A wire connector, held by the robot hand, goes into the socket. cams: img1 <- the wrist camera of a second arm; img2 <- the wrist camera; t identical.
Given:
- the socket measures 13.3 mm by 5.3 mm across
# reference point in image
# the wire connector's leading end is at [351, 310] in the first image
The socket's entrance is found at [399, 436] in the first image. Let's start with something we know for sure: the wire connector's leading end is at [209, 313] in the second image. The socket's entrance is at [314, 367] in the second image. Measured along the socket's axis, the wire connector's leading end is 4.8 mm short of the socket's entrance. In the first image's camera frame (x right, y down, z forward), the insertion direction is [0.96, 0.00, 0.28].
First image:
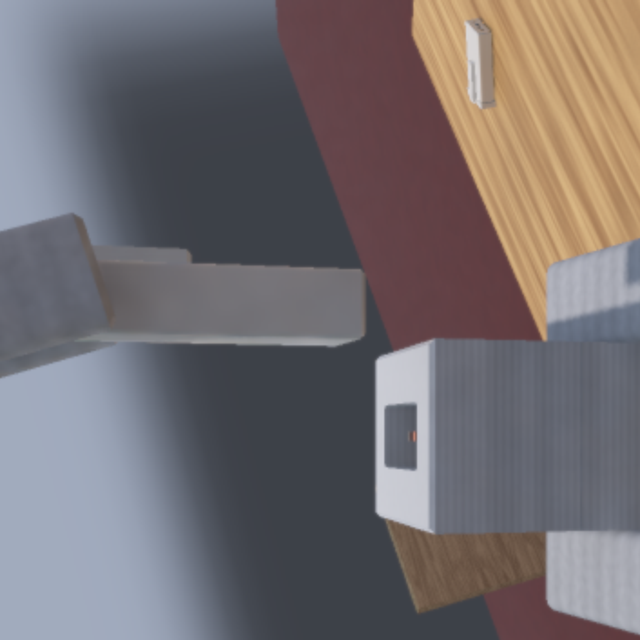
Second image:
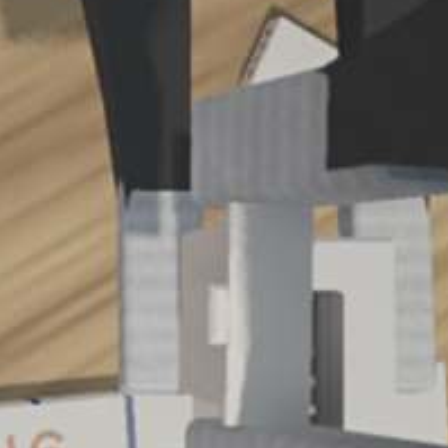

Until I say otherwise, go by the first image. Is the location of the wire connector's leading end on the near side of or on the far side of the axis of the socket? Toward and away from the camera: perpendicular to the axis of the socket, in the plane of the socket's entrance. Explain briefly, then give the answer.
The first image: tip at [351, 310], socket at [399, 436]
The second image: tip at [209, 313], socket at [314, 367]
Let g be the gap along the axis, d the offset away from the first image's camera, and s the offset downward in the first image
s ≈ -9.9 mm
In the first image it looks 3.7 mm out along the axis: 0.98 g + 0.2 d + 0.01 s = 3.7
In the second image it looks -2.9 mm across the axis (down is positive): 0.99 d - 0.13 s = -2.9
Solving: g = 4.7 mm, d = -4.2 mm
So: Near side

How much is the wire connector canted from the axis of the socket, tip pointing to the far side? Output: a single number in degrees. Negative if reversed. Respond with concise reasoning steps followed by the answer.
If it were straight, the wire connector would be seen about 81° from end-on
It's seen about 81° from end-on
Its back end leans 81 - 81 = 0°
So: 0

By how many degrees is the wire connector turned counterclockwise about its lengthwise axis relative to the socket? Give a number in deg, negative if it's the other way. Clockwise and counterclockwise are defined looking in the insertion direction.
-1

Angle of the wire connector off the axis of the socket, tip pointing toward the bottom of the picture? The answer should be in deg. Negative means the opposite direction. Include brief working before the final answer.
Tip at [351, 310]
10 mm back along its center line: [218, 306]
If it were straight, that would be at [218, 306]
The difference has a component of 0.0 px toward the bottom of the picture
At about 13.46 px/mm, that's 0.0 / 13.46 = 0.0 mm
Its back end leans asin(0.0 / 10) = 0° that way
So: 0

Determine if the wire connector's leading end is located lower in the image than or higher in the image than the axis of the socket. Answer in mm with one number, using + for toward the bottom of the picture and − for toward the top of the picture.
-9.9

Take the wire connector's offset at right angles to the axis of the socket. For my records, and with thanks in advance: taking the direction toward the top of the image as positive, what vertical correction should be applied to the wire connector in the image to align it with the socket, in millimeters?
-9.9 mm

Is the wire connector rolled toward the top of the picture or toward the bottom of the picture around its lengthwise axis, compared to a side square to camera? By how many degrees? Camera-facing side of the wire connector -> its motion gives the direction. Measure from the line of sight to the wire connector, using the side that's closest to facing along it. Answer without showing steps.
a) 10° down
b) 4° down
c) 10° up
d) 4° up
d
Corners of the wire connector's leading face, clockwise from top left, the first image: [338, 285], [365, 268], [365, 338], [338, 346]
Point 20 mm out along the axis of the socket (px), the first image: [144, 436]
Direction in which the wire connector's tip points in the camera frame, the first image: [0.96, 0.00, 0.28]
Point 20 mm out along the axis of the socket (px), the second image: [372, 378]
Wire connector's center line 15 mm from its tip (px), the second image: [240, 313]
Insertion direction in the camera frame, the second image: [-0.10, 0.03, 0.99]
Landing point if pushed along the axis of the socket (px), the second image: [201, 312]
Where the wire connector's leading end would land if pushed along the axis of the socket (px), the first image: [411, 311]

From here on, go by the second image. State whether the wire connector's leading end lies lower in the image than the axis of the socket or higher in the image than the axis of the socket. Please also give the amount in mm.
4.7 mm higher

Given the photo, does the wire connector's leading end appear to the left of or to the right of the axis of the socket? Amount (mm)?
9.7 mm left

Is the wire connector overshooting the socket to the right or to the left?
left
